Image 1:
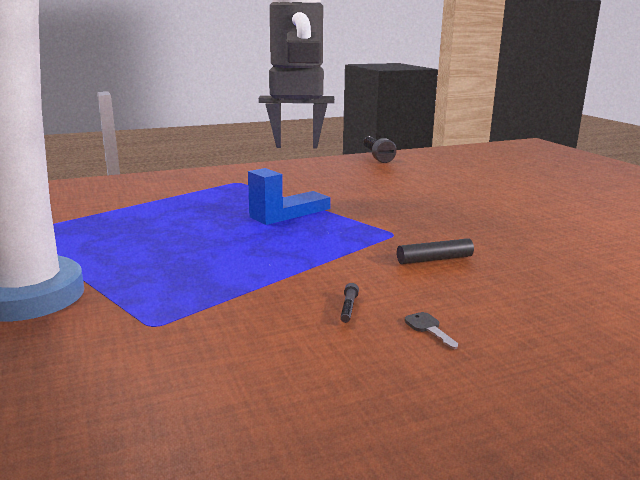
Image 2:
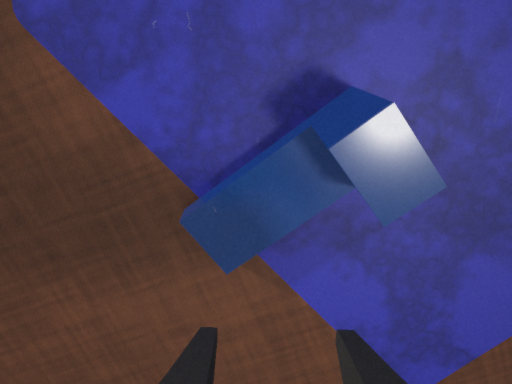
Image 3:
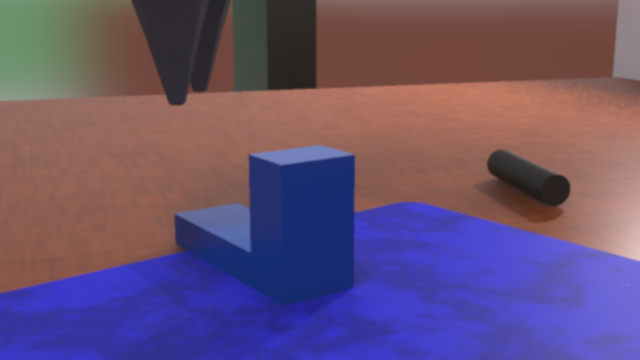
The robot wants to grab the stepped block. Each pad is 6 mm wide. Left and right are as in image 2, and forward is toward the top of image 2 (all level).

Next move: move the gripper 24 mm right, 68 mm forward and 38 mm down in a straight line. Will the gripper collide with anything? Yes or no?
Yes
